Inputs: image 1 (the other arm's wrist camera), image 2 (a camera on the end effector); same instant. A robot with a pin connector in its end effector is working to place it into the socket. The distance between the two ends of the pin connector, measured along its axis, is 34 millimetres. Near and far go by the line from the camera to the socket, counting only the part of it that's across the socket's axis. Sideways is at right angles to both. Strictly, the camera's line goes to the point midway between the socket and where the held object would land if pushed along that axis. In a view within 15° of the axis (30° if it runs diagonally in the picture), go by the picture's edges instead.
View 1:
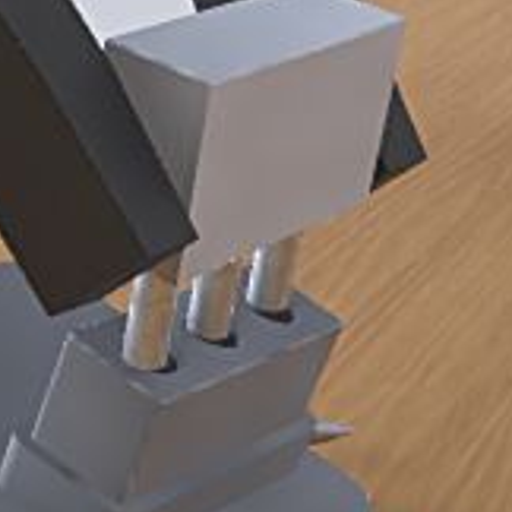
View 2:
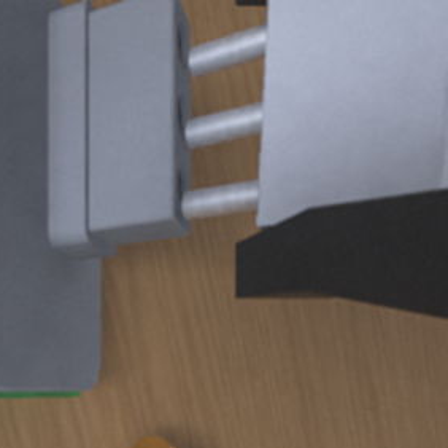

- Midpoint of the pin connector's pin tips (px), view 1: [207, 329]
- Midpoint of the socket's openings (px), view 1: [213, 327]
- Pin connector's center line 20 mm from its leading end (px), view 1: [239, 160]
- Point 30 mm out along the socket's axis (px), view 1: [309, 90]
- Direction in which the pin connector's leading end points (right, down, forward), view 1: [-0.18, 0.81, 0.56]
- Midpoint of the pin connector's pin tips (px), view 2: [190, 134]
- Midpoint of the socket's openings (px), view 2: [182, 115]
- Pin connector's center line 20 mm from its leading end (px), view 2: [327, 102]
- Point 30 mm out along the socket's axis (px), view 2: [403, 65]
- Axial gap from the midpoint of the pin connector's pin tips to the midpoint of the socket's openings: 1.1 mm
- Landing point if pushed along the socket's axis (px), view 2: [183, 136]
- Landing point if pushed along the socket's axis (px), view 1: [204, 337]
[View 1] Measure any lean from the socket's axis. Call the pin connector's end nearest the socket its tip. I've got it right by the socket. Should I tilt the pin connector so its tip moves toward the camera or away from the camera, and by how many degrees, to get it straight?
Tip away from the camera, 2°
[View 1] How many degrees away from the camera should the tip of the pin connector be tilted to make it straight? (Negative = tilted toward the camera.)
2°
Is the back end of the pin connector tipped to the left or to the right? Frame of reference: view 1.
left
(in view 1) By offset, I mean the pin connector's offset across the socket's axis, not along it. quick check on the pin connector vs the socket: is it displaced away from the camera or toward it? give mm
toward the camera, 3.2 mm
